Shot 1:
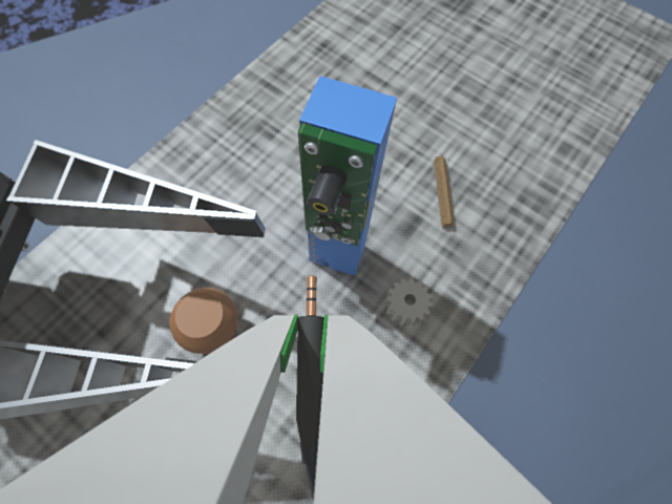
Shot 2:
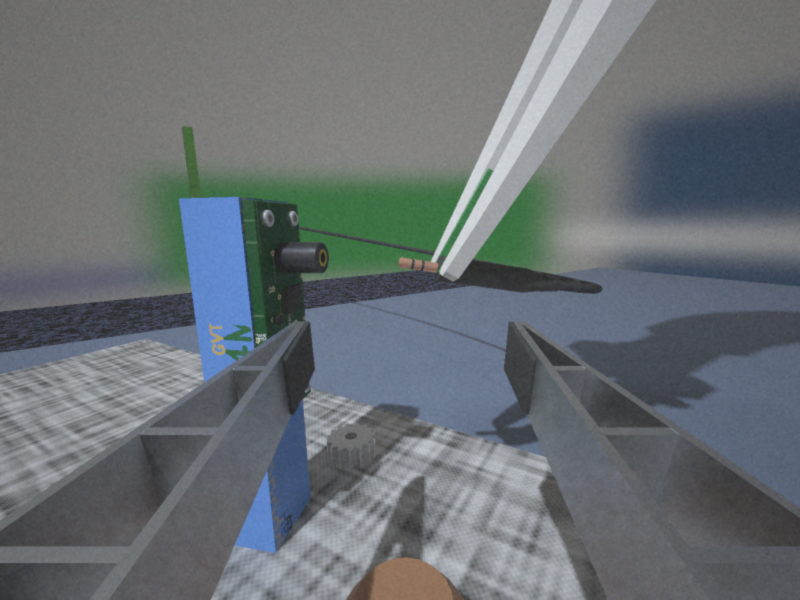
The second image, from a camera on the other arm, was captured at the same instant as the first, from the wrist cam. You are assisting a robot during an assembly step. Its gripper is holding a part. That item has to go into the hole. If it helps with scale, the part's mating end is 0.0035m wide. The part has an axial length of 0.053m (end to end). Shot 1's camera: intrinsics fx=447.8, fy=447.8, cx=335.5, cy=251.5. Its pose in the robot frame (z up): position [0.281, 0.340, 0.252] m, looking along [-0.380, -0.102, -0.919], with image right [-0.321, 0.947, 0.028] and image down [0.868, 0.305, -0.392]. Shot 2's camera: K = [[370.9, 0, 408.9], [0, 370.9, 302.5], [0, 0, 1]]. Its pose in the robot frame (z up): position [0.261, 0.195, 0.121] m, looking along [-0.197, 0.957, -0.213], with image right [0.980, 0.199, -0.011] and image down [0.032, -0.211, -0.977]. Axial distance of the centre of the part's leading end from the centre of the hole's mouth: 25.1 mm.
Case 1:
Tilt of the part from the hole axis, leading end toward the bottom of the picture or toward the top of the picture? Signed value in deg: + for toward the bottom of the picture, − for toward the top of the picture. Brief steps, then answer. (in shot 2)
Leading end at (398, 262)
50 mm back along its center line: (534, 281)
If it were straight, that would be at (553, 264)
The difference has a component of 19.6 px toward the bottom of the picture
At about 2.95 px/mm, that's 19.6 / 2.95 = 6.6 mm
Its tail end leans asin(6.6 / 50) = 8° that way, so its leading end points toward the top of the picture
Final answer: -8
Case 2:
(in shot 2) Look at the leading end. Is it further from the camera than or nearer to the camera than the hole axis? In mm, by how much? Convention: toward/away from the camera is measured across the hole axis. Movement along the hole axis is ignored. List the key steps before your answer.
Shot 2: leading end at (398, 262), hole at (322, 257)
Shot 1: leading end at (311, 275), hole at (320, 207)
Let g be the gap along the axis, d the offset away from shot 2's camera, and s the offset downward in shot 2
s ≈ 1.3 mm
In shot 2 it looks 25.3 mm out along the axis: 0.91 g + 0.42 d = 25.3
In shot 1 it looks 6.1 mm across the axis (right is positive): 1.0 d + 0.08 s = 6.1
Solving: g = 25.0 mm, d = 6.0 mm
Final answer: Further, 6.0 mm
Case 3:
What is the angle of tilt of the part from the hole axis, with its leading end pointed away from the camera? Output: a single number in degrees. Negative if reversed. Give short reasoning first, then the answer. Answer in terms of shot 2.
If it were straight, the part would be seen about 77° from end-on
It's seen about 97° from end-on
Its tail end leans 97 - 77 = 20° further from the camera, so its leading end points nearer to the camera
Final answer: -20
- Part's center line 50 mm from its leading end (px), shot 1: (309, 431)
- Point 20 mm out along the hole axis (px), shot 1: (300, 255)
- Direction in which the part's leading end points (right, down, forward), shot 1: [0.00, -0.97, 0.23]
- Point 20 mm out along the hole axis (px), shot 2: (379, 258)
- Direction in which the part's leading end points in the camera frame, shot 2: [-0.98, -0.13, -0.16]
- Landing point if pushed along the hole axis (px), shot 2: (330, 261)
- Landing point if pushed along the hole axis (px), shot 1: (335, 214)
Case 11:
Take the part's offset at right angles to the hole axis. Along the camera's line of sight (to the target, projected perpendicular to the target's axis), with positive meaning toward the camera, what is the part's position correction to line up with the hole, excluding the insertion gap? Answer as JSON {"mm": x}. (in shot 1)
{"mm": 0.9}
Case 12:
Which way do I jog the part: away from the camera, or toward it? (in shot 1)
toward
